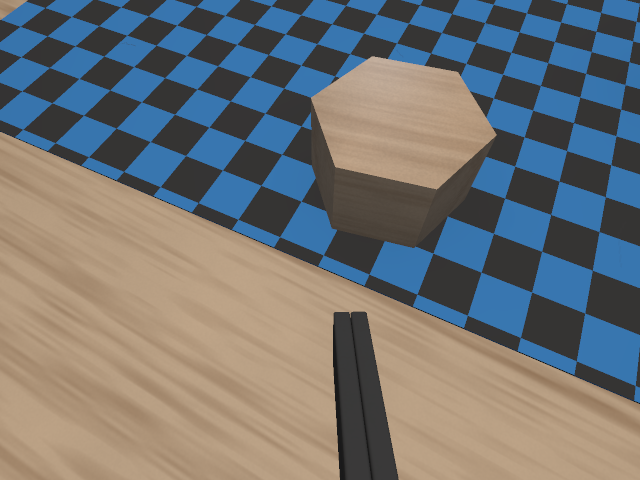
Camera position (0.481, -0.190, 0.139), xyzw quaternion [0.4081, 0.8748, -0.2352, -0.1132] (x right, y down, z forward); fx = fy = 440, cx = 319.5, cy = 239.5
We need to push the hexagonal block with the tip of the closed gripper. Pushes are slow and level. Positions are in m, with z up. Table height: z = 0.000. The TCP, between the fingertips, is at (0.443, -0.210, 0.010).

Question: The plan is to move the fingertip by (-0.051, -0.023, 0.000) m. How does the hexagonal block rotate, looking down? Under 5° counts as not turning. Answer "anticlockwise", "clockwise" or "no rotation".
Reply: no rotation
